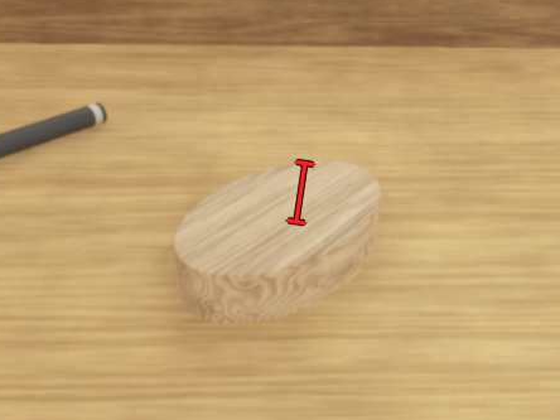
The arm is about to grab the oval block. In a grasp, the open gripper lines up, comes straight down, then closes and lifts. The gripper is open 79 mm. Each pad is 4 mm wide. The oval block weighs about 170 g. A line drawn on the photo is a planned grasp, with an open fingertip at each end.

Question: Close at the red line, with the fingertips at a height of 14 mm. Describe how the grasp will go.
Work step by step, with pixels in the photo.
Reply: Open fingertips: (296, 221) and (304, 163)
Way in: a finger hits the oval block at (293, 198).
Answer: A finger hits the oval block on the way in.
